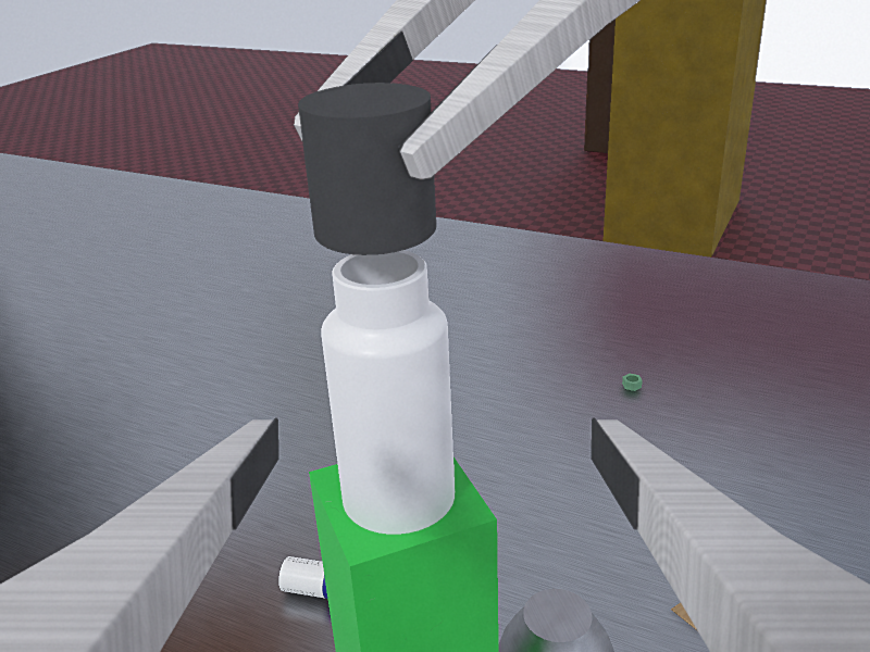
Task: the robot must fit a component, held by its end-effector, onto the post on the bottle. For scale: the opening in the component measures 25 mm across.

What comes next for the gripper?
It's lined up and straight, so guide it straight on.
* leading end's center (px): (375, 229)
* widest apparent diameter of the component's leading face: 122 px
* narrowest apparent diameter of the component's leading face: 47 px
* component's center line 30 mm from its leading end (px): (364, 104)
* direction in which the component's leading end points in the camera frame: [0.04, 0.87, 0.49]
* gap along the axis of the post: 9.6 mm
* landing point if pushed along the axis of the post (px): (378, 266)
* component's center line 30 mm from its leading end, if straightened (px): (364, 104)
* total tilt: 0 degrees
